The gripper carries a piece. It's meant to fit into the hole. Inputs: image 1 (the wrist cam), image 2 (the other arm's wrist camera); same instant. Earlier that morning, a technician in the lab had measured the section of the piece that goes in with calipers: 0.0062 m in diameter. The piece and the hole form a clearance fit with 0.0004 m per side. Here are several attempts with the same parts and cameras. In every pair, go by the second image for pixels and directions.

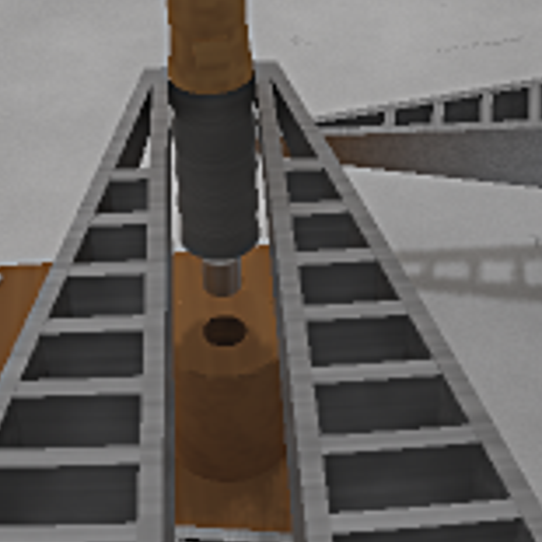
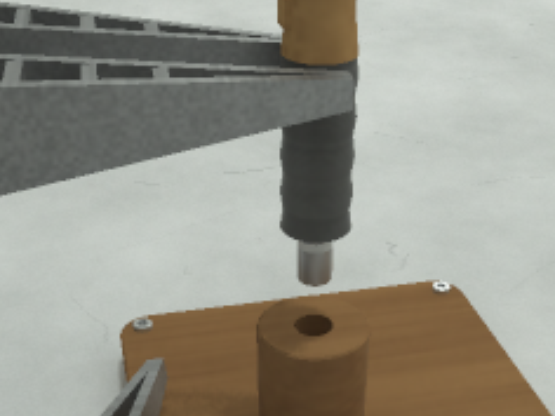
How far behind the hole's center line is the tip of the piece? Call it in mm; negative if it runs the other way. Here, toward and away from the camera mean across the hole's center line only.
0.0
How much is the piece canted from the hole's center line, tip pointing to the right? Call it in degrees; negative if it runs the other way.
0
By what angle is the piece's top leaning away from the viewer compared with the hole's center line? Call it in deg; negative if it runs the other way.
0
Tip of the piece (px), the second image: (314, 277)

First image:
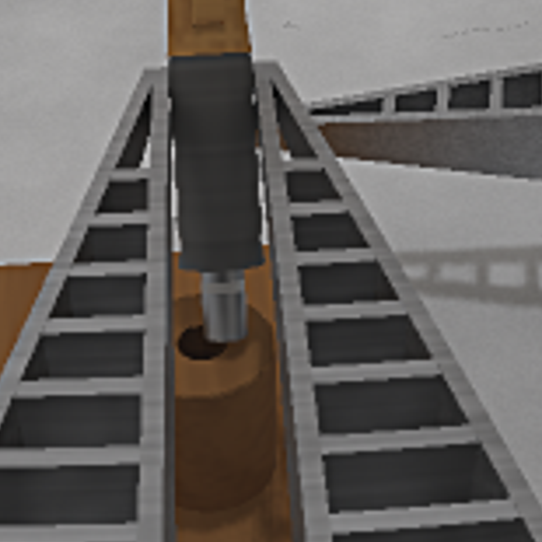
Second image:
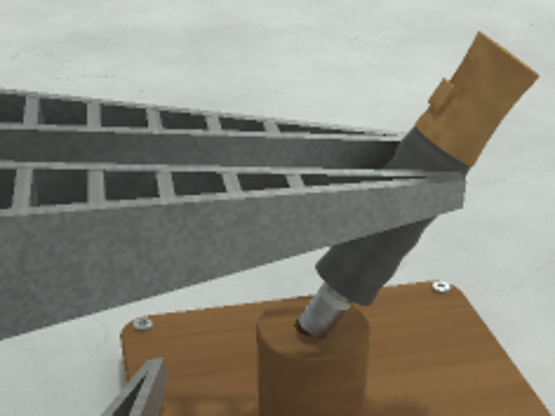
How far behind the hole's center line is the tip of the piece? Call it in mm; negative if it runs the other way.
-3.5
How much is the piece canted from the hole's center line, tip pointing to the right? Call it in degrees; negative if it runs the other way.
-32
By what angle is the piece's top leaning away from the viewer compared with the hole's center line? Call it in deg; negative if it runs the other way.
8
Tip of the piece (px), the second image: (312, 327)

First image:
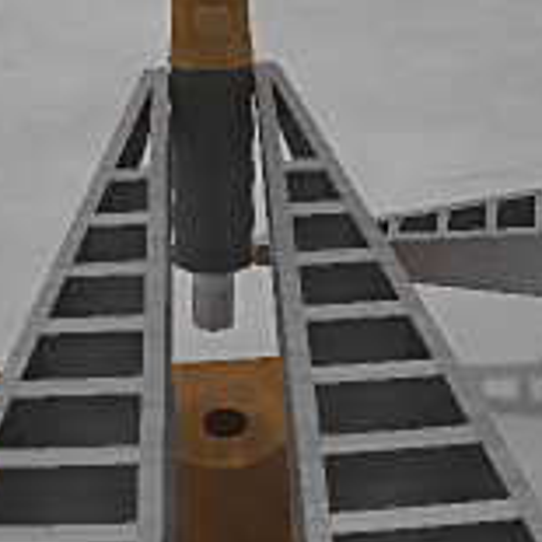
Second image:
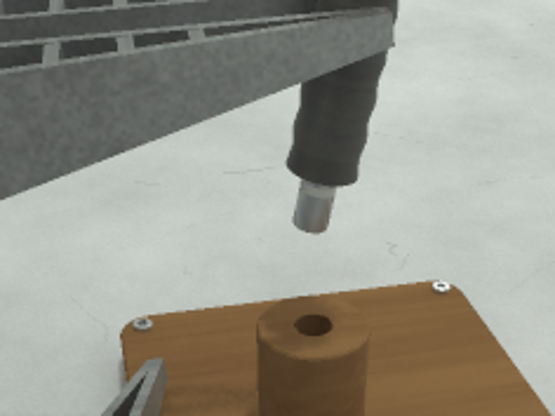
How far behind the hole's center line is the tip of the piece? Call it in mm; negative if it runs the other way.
1.3
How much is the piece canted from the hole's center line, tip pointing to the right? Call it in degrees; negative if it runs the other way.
-10
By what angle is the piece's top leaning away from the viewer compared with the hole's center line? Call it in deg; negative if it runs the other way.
1
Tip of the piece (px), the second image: (309, 225)

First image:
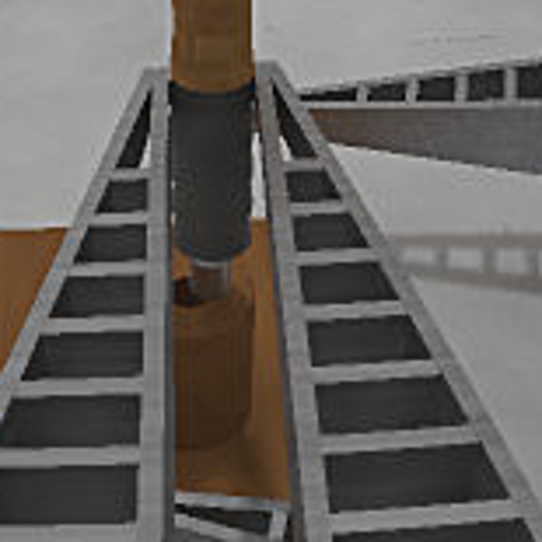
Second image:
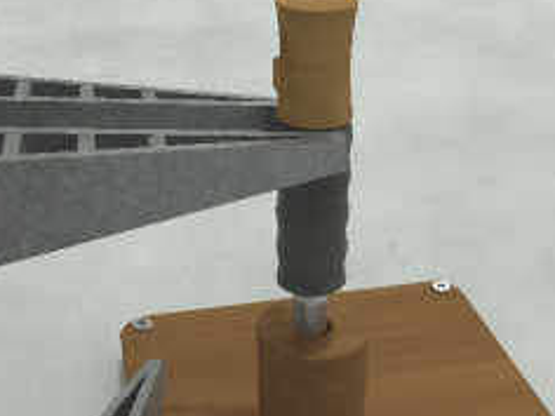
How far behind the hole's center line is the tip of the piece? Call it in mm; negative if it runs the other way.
-3.7
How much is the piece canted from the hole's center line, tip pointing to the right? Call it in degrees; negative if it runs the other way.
0
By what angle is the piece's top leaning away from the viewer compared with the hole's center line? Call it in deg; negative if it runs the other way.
0
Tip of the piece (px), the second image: (310, 327)
